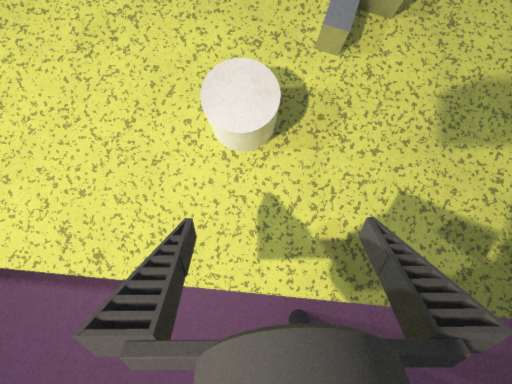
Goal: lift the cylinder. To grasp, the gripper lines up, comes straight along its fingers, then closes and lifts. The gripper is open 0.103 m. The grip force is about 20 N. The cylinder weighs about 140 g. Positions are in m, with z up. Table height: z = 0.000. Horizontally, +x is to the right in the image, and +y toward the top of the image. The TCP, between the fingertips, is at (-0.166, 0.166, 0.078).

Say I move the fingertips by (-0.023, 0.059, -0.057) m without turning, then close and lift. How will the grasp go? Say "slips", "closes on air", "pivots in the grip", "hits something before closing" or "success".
closes on air

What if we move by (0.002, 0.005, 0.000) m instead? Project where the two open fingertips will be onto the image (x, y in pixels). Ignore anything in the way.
(198, 219) and (365, 219)

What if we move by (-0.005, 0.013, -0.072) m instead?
(210, 211) and (320, 211)

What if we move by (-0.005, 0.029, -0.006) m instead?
(190, 183) and (348, 182)

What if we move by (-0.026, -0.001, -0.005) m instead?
(156, 229) and (318, 228)

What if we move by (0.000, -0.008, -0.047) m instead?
(209, 235) and (336, 234)

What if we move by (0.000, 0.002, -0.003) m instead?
(196, 224) and (360, 224)

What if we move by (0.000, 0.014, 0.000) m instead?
(195, 204) and (360, 204)

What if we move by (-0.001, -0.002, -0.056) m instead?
(210, 227) and (331, 227)
